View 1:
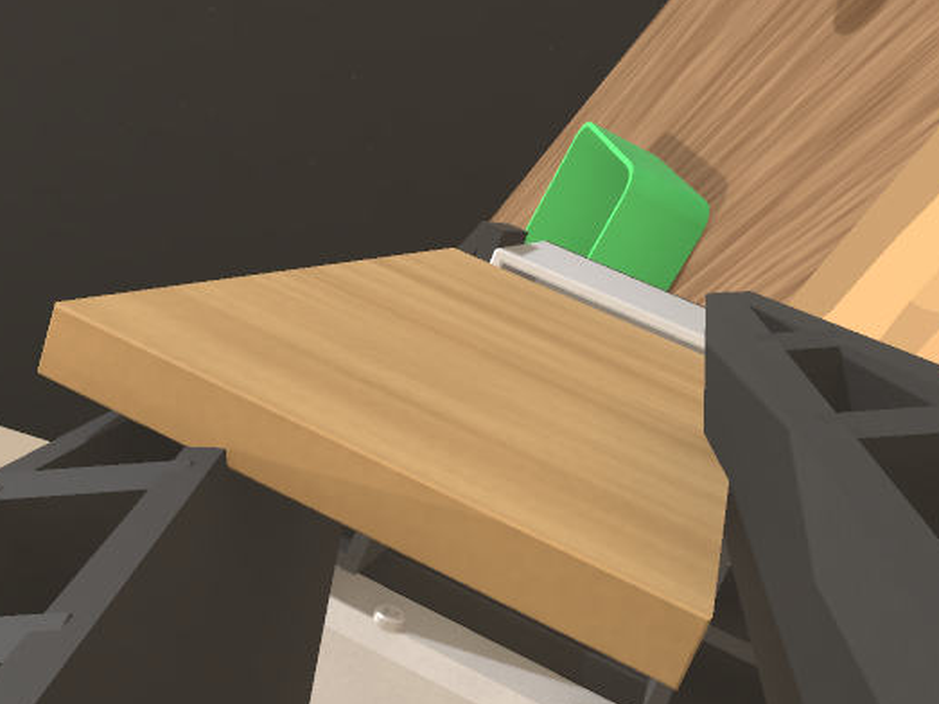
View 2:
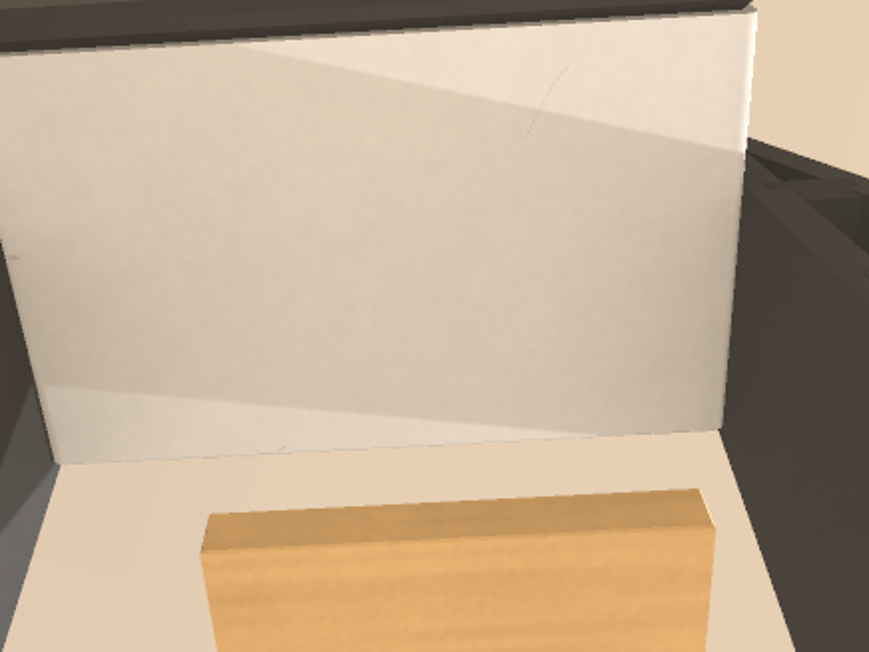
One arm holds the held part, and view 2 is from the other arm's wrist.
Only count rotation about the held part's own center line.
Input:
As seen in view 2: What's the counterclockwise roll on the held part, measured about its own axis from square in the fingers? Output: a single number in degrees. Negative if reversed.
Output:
26
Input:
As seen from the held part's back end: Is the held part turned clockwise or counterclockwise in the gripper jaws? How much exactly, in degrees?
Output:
26 deg clockwise
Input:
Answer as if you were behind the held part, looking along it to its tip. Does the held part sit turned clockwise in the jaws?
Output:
Yes
